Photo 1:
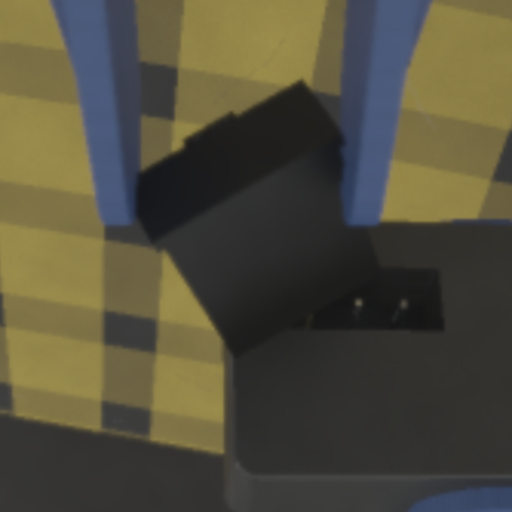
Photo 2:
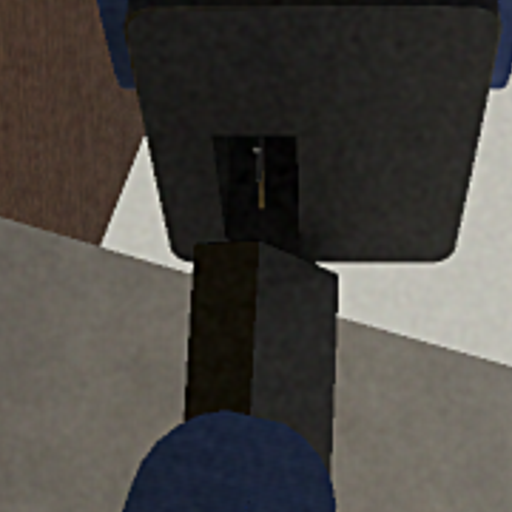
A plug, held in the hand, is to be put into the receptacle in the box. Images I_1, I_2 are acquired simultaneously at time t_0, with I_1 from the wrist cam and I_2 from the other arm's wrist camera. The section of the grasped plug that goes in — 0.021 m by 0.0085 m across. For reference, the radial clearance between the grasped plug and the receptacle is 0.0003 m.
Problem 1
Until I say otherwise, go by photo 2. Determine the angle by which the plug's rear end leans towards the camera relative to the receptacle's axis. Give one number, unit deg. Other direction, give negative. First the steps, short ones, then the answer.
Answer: If it were straight, the plug would be seen about 60° from end-on
It's seen about 79° from end-on
Its rear end leans 79 - 60 = 19° further from the camera, so its leading end points nearer to the camera
=> -19

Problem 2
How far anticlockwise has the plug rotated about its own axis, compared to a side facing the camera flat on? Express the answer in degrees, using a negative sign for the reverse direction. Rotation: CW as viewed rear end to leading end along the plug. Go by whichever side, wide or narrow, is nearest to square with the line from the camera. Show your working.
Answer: Across its leading end, its midline runs from [240, 260] to [302, 257]
Square to the camera, that would run from [235, 256] to [306, 260]
So it's rolled about 29° anticlockwise
=> +29

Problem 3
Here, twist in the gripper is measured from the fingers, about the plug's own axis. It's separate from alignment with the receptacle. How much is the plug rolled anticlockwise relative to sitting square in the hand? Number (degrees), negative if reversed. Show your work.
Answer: Across its leading end, its midline runs from [240, 260] to [302, 257]
Square in the fingers, that would run from [235, 257] to [306, 260]
So it's rolled about 26° anticlockwise
=> +26

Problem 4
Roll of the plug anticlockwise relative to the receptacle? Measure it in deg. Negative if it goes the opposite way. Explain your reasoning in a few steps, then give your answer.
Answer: Across its leading end, its midline runs from [240, 260] to [302, 257]
Matched to the receptacle, that would run from [235, 257] to [306, 260]
So it's rolled about 26° anticlockwise
=> +26

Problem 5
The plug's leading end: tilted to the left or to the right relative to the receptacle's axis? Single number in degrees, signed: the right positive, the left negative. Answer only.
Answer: +1

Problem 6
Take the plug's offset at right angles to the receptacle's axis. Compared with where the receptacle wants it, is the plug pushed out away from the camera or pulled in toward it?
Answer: Pushed out
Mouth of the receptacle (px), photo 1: [360, 297]
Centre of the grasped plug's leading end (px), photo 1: [293, 291]
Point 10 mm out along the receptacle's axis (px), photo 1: [373, 261]
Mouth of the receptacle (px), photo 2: [258, 191]
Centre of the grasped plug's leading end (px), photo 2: [270, 258]
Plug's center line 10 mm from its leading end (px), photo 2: [266, 341]
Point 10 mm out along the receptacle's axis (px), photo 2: [256, 267]
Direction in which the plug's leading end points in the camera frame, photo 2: [0.04, -0.98, 0.20]
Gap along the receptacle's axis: 3.6 mm
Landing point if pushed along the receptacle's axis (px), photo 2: [271, 233]
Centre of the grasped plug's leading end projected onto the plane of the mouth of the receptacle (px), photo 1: [290, 304]
